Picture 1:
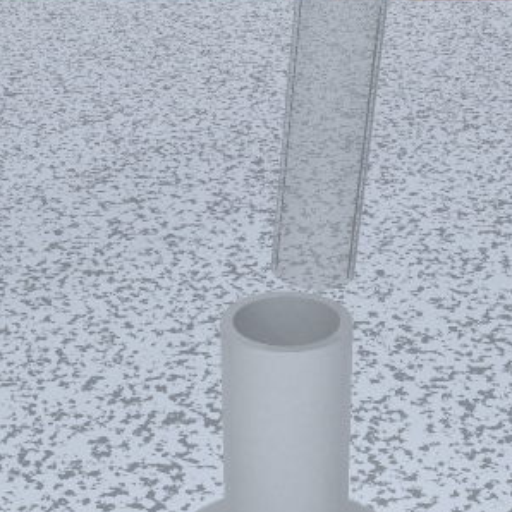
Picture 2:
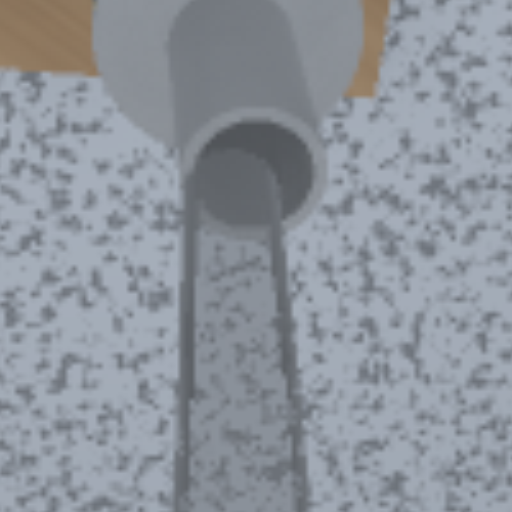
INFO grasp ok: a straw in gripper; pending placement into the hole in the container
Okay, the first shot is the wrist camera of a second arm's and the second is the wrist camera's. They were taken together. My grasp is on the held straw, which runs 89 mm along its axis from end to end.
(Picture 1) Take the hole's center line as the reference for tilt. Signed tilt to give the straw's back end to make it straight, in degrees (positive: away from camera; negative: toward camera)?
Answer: +2°

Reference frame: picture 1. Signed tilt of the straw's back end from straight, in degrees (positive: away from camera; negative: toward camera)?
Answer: -2°

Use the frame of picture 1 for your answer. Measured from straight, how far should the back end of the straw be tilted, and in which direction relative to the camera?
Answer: 2°, away from the camera

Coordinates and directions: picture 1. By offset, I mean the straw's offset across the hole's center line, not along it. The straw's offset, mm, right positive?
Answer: 2.9 mm

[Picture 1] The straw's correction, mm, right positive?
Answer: -2.9 mm

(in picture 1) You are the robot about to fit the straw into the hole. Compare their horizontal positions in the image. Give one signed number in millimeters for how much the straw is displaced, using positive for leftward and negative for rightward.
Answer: -2.9 mm

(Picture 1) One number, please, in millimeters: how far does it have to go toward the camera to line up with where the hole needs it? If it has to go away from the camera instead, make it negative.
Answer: +1.0 mm

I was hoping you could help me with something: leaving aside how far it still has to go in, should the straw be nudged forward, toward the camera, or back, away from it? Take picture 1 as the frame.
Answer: forward

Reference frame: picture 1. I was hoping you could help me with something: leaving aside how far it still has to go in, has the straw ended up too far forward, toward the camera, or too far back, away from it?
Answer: back

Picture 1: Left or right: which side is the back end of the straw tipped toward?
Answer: Right

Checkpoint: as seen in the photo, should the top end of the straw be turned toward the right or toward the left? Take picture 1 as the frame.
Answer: left

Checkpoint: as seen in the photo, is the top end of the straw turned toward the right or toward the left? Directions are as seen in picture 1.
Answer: right
